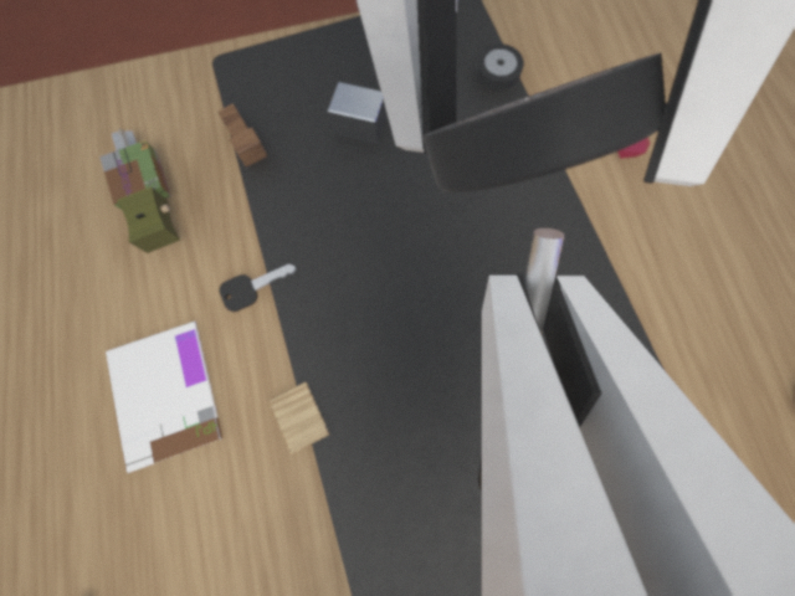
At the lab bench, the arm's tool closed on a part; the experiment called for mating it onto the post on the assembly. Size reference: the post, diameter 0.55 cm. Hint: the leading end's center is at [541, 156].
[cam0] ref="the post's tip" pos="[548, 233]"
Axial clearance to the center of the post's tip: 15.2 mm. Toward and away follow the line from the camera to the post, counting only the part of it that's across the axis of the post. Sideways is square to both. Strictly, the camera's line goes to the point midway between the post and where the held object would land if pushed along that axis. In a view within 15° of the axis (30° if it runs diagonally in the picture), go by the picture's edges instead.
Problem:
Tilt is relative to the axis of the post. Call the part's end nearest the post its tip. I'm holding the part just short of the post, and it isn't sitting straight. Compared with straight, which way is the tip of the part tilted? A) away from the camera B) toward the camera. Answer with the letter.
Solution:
B
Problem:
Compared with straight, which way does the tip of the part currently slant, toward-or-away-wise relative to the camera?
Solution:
Toward the camera
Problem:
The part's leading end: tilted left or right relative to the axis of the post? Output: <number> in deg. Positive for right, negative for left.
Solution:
21
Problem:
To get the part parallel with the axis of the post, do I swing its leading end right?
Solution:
no
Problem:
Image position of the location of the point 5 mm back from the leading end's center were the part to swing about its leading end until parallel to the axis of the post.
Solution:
[546, 124]
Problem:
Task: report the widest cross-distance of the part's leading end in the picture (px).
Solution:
238
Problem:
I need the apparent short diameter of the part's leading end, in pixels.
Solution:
34
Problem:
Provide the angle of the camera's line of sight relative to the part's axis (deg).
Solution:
82
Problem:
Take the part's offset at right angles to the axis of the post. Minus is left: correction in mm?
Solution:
3.7 mm
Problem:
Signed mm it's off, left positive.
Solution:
3.7 mm
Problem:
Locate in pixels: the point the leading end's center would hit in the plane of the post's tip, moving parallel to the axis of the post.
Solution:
[525, 242]
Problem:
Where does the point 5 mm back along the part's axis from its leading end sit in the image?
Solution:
[534, 125]
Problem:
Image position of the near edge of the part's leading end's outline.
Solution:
[531, 180]
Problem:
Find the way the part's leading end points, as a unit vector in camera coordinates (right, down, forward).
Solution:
[0.32, 0.88, 0.35]
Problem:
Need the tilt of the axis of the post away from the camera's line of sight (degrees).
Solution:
69
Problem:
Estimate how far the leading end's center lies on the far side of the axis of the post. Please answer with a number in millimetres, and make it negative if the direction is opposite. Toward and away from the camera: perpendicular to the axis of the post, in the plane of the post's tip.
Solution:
-5.9
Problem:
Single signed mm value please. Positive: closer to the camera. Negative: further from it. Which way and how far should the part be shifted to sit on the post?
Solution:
-5.9
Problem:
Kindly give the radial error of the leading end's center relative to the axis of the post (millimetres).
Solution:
7.0
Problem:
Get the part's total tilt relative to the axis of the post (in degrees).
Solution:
21
